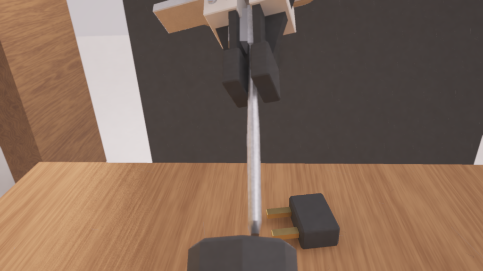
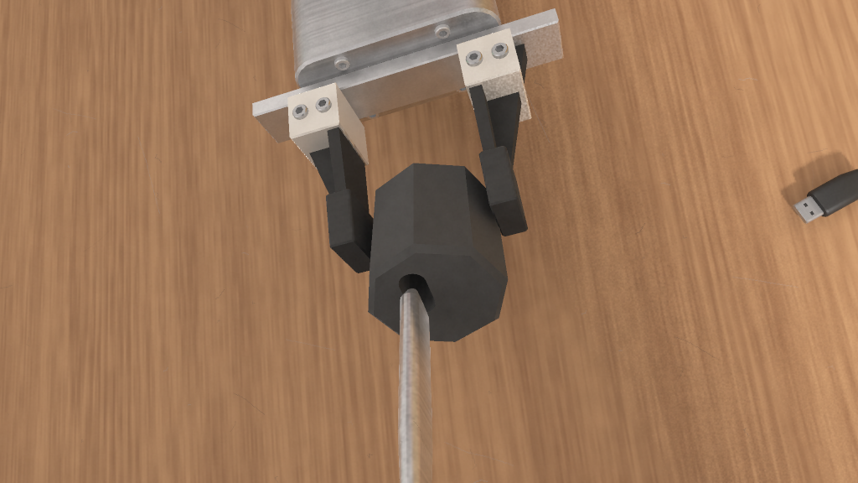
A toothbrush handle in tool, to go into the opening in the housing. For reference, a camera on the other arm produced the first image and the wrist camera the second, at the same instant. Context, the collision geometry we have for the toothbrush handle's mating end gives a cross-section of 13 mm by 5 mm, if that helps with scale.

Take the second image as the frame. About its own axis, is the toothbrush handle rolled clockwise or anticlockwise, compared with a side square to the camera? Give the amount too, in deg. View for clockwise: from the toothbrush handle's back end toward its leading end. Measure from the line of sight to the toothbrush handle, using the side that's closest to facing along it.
18° anticlockwise
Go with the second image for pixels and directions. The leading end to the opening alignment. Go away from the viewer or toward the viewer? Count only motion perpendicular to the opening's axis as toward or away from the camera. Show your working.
The second image: leading end at (414, 298), opening at (417, 294)
The first image: leading end at (254, 235), opening at (254, 243)
Let g be the gap along the axis, d the offset away from the second image's camera, and s the offset to the right in the second image
s ≈ -0.6 mm
In the second image it looks 1.2 mm out along the axis: 0.71 g + 0.7 d = 1.2
In the first image it looks 2.7 mm out along the axis: 0.98 g - 0.18 d - 0.05 s = 2.7
Solving: g = 2.6 mm, d = -0.9 mm
So: Away
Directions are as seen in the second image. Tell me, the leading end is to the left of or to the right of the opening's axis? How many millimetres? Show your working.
Leading end at (414, 298), opening at (417, 294)
Gap along the axis ≈ 2.5 mm
Pushed straight in, it lands at (414, 291)
Its miss has a component of 2.3 px to the left
Scale that way ≈ 3.71 px/mm
Offset = 2.3 / 3.71 = 0.6 mm
So: 0.6 mm left
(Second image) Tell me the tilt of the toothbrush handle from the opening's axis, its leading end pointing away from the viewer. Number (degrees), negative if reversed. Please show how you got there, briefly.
Leading end at (414, 298)
50 mm back along its center line: (415, 472)
If it were straight, that would be at (415, 472)
The difference has a component of 0.1 px toward the viewer
At about 2.5 px/mm, that's 0.1 / 2.5 = 0.0 mm
Its back end leans asin(0.0 / 50) = 0° that way
So: 0
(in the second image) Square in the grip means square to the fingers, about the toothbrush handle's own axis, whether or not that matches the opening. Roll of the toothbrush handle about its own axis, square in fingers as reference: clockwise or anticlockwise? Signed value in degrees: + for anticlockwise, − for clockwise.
19
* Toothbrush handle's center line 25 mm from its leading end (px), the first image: (253, 171)
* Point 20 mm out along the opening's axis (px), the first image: (253, 190)
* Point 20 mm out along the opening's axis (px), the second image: (417, 352)
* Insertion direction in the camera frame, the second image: [-0.01, -0.66, 0.75]
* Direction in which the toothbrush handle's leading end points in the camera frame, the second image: [-0.02, -0.66, 0.76]
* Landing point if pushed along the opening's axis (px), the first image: (255, 242)
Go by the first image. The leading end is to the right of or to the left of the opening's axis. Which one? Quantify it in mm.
0.4 mm right
